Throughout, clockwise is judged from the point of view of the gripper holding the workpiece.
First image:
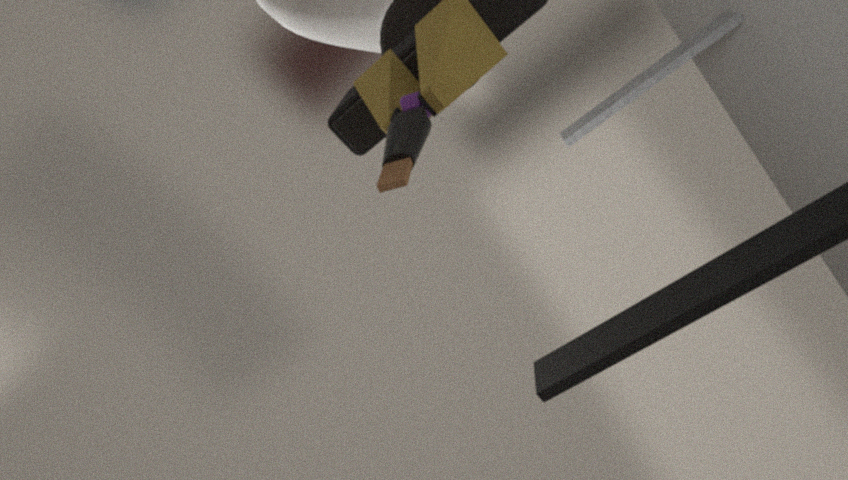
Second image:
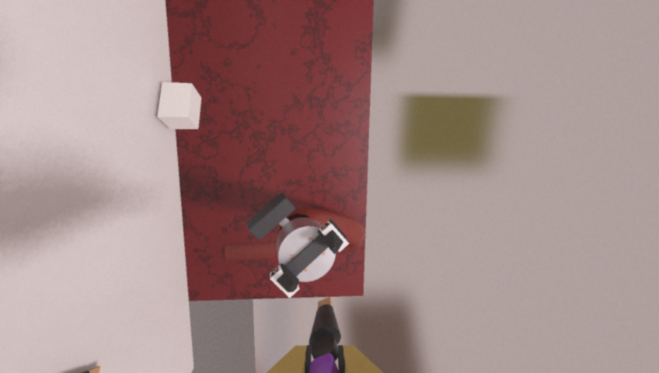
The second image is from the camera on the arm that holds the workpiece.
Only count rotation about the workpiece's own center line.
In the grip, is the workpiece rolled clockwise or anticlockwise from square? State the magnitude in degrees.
22° anticlockwise
